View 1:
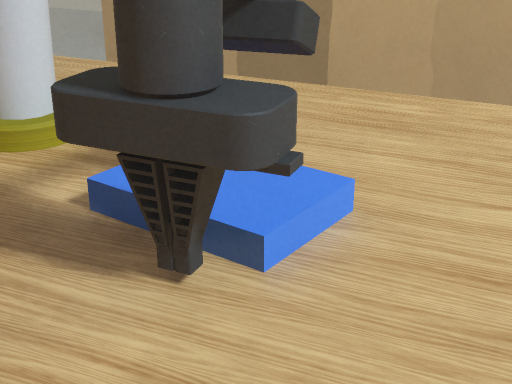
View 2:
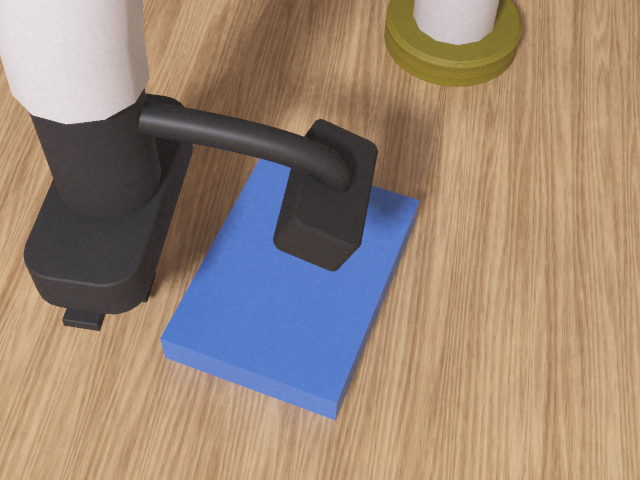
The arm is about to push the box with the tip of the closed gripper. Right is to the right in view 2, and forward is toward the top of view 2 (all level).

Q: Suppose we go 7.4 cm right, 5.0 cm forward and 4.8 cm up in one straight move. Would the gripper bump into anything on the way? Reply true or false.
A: false
